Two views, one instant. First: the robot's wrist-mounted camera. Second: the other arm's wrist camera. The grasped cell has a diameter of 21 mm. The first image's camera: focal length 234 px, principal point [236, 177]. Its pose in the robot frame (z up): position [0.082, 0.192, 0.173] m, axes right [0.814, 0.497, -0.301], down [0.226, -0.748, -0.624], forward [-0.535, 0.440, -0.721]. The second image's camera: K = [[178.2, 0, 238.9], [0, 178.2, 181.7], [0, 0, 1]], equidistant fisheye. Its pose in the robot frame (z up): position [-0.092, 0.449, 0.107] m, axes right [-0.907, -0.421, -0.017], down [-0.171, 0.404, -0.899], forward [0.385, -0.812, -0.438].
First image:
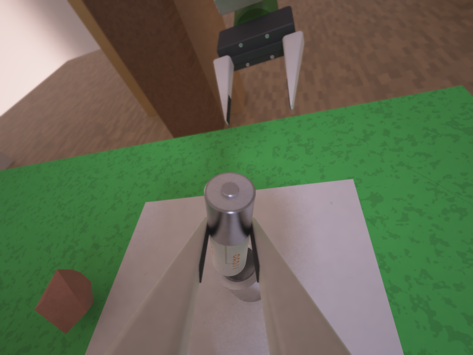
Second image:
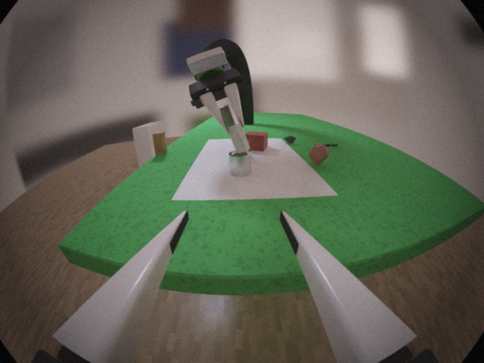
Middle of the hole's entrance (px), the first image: [238, 261]
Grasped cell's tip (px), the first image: [229, 259]
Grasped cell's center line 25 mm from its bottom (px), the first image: [229, 241]
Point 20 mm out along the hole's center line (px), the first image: [228, 248]
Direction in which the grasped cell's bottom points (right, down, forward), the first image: [-0.03, 0.66, 0.75]
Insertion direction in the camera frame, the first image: [0.30, 0.62, 0.72]
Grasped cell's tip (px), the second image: [243, 150]
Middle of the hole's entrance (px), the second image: [240, 153]
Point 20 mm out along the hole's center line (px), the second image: [239, 140]
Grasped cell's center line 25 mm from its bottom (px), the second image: [237, 134]
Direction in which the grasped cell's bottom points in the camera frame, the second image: [0.34, 0.82, 0.45]
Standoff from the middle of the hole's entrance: 5.2 mm
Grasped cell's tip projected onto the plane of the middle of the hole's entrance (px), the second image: [243, 153]
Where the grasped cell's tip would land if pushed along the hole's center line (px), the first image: [232, 262]
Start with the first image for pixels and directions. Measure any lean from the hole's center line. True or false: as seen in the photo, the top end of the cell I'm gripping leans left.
False
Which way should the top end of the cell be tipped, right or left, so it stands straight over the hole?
It should be tipped left.
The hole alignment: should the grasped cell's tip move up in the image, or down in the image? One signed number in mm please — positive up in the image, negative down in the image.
0.2
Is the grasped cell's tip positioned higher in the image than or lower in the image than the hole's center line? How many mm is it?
0.2 mm lower
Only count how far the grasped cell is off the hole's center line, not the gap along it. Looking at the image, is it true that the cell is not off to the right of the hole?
Yes
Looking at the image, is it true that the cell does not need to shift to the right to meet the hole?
No
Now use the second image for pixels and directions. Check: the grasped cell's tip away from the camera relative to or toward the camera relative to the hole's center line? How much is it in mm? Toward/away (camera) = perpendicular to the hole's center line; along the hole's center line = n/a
0.7 mm away
